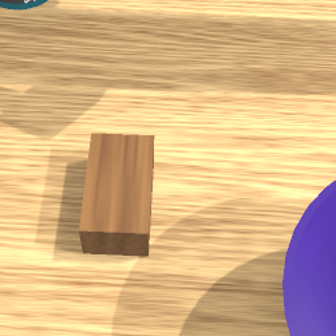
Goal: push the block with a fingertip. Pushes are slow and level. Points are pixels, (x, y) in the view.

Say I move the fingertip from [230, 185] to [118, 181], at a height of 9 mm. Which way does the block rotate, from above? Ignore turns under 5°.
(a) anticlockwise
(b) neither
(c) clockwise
a
